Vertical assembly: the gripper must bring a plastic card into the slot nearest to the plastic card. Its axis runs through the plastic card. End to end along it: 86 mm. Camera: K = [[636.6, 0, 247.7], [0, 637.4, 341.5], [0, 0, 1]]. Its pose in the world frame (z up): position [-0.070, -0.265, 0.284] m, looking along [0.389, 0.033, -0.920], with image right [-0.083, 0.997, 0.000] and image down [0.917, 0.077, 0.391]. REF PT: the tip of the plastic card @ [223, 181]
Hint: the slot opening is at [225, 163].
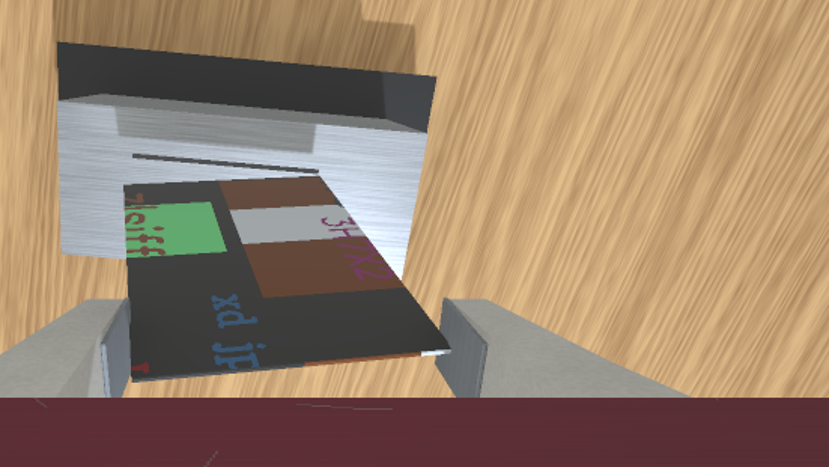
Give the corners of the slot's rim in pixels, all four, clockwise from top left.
[135, 153], [315, 169], [315, 173], [135, 158]
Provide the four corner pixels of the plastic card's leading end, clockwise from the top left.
[128, 184], [314, 175], [314, 178], [129, 187]
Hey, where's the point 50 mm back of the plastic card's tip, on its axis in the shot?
[257, 265]
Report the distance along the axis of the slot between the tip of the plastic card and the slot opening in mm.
Can't tell exactly when looking along the axis: roughly 0 to 19 mm. A look from the side would settle it.
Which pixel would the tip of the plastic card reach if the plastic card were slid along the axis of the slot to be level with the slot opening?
[225, 173]
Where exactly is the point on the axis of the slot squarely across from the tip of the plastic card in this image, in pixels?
[224, 170]
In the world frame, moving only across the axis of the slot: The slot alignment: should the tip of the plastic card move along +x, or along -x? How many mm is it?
-x, 3 mm
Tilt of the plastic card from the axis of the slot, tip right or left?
Left
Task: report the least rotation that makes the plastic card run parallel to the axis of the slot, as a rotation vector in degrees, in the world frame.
[11, -10, 0]
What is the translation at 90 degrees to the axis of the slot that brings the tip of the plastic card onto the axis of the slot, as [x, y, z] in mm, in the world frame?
[-2.8, -0.1, 0.0]
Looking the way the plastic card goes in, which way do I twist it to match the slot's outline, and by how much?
Clockwise, 4.8°
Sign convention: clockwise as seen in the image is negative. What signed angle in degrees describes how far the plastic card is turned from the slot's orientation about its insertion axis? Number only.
4.8
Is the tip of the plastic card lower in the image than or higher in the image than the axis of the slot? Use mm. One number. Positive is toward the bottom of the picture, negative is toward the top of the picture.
+3
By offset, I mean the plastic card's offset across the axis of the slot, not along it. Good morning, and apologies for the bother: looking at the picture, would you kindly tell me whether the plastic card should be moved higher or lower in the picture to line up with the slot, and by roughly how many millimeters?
Higher, by 3 mm
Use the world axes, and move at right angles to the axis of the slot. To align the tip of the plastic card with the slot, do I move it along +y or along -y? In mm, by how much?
0 mm
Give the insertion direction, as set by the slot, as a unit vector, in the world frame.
[0.00, 0.00, -1.00]
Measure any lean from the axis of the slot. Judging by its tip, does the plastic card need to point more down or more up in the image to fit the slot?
down
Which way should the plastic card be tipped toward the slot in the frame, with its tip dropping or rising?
dropping
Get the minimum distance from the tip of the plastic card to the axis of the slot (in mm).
3 mm
